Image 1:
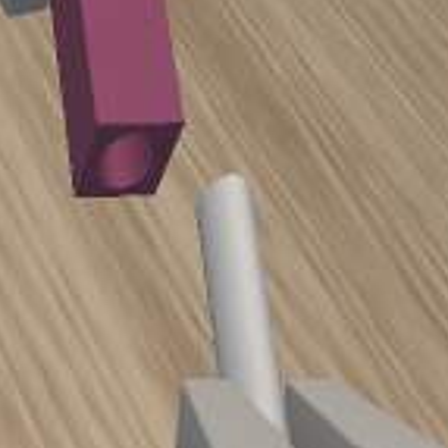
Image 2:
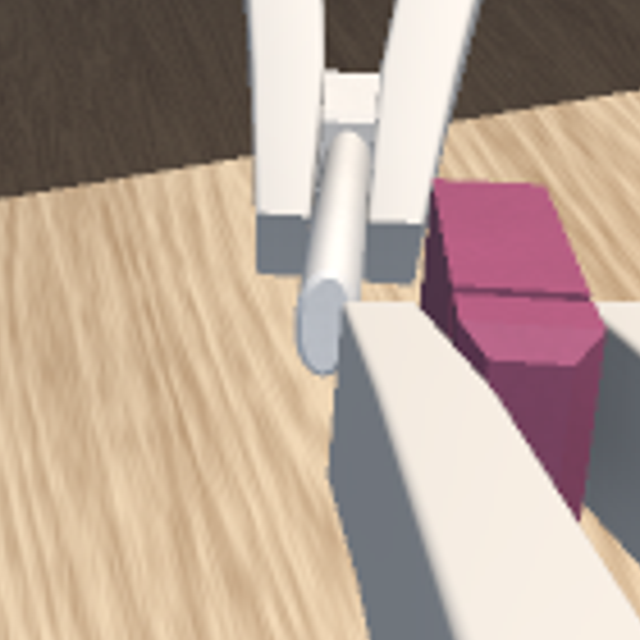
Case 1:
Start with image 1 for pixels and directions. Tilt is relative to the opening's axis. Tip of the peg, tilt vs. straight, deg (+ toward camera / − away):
-2°

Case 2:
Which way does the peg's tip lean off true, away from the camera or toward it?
Away

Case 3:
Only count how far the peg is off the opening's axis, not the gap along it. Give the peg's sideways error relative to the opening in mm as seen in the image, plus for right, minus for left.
+9 mm

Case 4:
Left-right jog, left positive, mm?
9 mm

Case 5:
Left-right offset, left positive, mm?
-9 mm

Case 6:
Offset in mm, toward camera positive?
-10 mm

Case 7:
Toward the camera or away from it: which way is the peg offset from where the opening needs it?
Away

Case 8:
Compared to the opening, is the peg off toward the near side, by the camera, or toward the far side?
Toward the far side, 10 mm.
